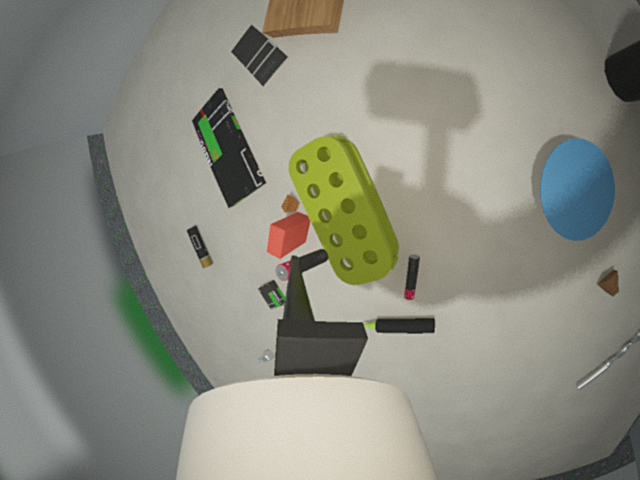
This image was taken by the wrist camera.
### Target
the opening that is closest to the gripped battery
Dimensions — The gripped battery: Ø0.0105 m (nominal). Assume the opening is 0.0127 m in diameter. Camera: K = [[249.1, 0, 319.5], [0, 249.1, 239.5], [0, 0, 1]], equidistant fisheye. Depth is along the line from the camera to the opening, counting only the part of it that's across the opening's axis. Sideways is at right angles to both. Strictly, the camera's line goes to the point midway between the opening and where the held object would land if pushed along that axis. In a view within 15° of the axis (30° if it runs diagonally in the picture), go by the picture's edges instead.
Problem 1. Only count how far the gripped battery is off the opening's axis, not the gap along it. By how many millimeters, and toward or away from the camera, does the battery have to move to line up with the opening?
3 mm away from the camera.

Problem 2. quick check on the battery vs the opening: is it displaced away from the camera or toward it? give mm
toward the camera, 3 mm

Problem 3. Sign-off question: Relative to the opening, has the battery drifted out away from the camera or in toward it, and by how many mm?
In toward the camera, 3 mm

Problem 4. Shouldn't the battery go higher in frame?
Yes

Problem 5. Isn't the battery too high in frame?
No

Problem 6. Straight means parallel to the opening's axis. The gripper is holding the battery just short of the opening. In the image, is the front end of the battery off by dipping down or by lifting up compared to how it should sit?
down

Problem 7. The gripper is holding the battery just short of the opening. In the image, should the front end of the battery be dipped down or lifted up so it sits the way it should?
up
